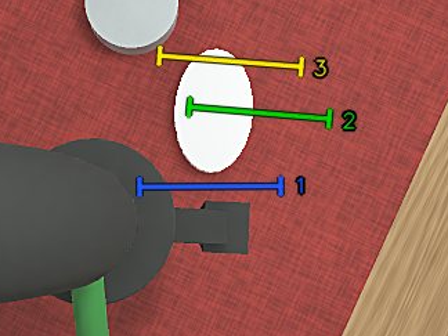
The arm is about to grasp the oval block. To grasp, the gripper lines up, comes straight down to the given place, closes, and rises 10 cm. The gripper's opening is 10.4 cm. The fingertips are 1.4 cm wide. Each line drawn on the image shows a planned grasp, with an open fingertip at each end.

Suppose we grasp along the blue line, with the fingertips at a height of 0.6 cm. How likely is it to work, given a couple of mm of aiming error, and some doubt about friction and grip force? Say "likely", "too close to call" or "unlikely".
unlikely
